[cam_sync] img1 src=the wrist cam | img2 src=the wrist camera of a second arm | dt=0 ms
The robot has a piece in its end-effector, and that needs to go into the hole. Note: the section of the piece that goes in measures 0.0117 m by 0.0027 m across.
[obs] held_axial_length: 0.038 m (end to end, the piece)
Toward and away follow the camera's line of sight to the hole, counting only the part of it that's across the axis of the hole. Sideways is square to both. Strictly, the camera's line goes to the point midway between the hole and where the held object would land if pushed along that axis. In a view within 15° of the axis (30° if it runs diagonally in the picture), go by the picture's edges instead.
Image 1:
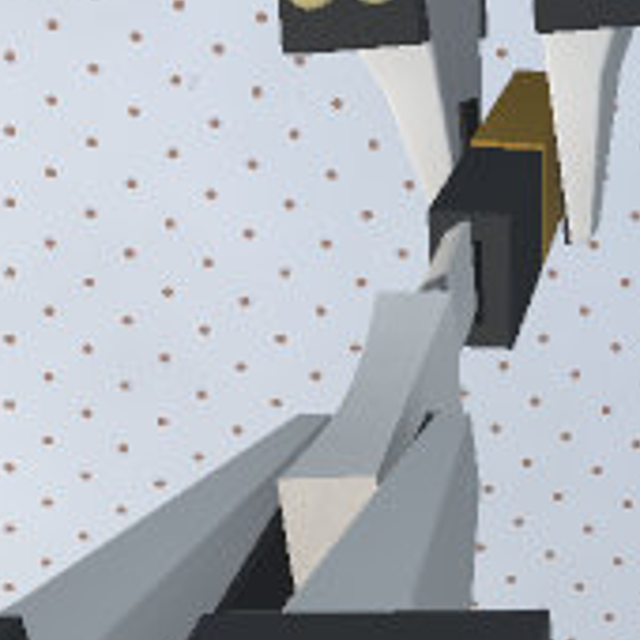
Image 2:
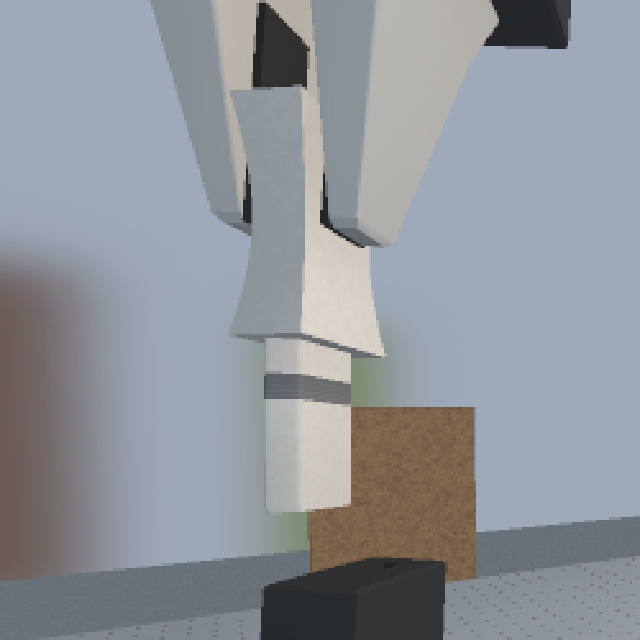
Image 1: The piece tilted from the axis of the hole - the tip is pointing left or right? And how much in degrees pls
Left, 3 degrees
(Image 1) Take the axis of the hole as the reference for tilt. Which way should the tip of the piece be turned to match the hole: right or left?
Right
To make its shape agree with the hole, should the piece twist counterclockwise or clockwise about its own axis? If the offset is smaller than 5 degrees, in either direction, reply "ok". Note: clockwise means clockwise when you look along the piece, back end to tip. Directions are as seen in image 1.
ok
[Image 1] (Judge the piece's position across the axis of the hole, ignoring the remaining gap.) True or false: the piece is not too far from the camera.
True
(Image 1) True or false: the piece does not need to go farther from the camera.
False
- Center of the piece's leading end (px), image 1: [461, 264]
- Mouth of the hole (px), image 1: [470, 283]
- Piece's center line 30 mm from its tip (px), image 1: [374, 473]
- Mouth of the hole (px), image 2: [365, 570]
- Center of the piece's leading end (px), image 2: [315, 508]
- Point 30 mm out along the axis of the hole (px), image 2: [378, 300]
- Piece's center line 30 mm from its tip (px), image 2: [315, 210]
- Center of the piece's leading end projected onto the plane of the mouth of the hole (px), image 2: [311, 583]
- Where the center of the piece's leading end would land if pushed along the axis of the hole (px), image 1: [479, 229]
